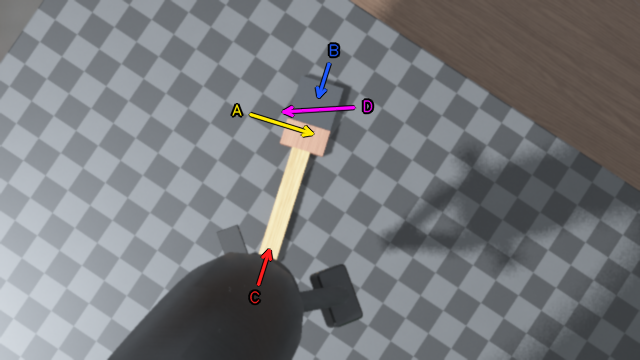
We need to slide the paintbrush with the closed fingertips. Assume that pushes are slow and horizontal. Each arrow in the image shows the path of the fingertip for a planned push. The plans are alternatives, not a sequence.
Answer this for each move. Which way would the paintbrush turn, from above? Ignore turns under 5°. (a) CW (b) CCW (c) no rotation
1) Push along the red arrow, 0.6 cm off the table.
c
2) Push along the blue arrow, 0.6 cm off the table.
c
